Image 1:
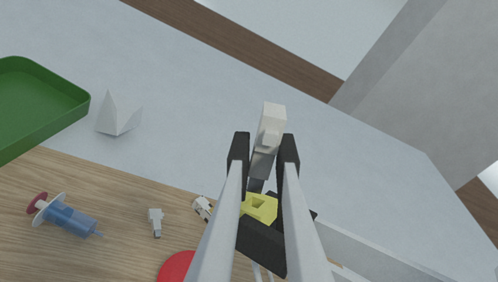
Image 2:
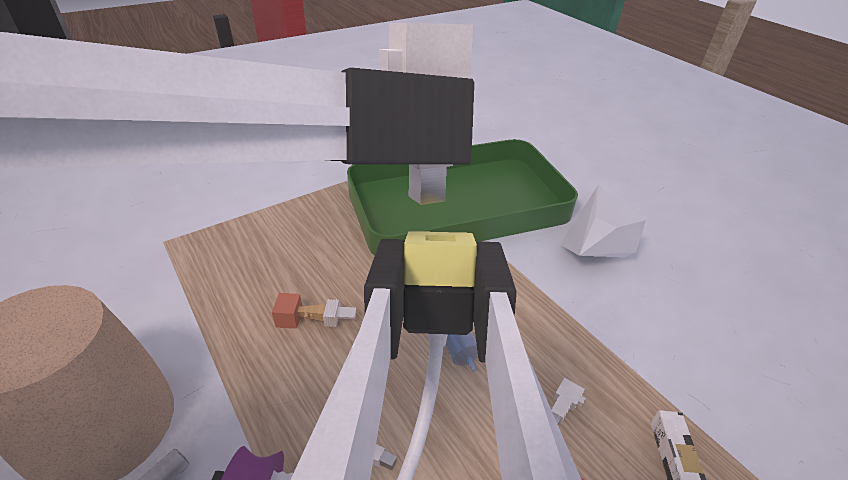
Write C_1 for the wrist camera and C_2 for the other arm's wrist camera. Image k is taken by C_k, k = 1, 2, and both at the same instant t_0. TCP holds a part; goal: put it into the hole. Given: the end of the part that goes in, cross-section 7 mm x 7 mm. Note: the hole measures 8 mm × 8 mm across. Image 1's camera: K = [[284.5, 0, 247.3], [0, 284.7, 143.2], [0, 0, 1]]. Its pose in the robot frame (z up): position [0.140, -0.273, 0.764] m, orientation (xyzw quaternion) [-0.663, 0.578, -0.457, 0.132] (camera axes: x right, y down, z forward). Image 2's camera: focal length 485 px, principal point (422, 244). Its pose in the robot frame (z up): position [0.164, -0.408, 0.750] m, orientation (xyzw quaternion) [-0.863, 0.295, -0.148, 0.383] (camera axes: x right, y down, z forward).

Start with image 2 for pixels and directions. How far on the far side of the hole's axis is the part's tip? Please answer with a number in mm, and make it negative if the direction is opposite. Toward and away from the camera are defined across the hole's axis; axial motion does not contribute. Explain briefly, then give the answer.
Image 2: tip at (426, 199), hole at (440, 238)
Image 1: tip at (254, 188), hole at (254, 202)
Let g be the gap along the axis, d the offset away from image 2's camera, and s the offset to the right in image 2
s ≈ -3.8 mm
In image 2 it looks 9.9 mm out along the axis: 0.98 g + 0.19 d = 9.9
In image 1 it looks -0.7 mm across the axis (right is positive): -0.87 d + 0.48 s = -0.7
Solving: g = 10.4 mm, d = -1.3 mm
=> -1.3
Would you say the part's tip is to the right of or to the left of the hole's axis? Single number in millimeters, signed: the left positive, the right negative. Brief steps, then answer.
Tip at (426, 199), hole at (440, 238)
Gap along the axis ≈ 10.4 mm
Pushed straight in, it lands at (425, 238)
Its miss has a component of 14.6 px to the left
Scale that way ≈ 3.8 px/mm
Offset = 14.6 / 3.8 = 3.8 mm
=> 3.8
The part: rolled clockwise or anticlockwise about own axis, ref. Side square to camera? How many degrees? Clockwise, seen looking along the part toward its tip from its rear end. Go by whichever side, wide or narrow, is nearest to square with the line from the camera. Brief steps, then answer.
Across its tip, its midline runs from (414, 200) to (438, 197)
Square to the camera, that would run from (413, 198) to (440, 199)
So it's rolled about 27° anticlockwise
=> 27° anticlockwise
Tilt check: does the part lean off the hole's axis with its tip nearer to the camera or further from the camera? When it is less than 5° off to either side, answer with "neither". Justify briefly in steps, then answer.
If it were straight, the part would be seen about 84° from end-on
It's seen about 72° from end-on
Its rear end leans 84 - 72 = 12° nearer to the camera, so its tip points further from the camera
=> further
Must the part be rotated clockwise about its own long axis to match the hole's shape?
yes
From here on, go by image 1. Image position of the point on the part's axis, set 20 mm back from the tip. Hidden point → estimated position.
(263, 153)
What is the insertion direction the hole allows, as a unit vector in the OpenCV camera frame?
[-0.02, 0.92, 0.38]
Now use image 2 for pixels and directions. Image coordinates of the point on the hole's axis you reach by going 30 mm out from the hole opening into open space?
(443, 121)
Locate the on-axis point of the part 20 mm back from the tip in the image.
(428, 120)
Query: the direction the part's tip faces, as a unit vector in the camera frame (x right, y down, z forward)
[-0.02, 0.92, 0.40]
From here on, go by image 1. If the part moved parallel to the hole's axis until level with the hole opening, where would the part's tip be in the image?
(253, 206)
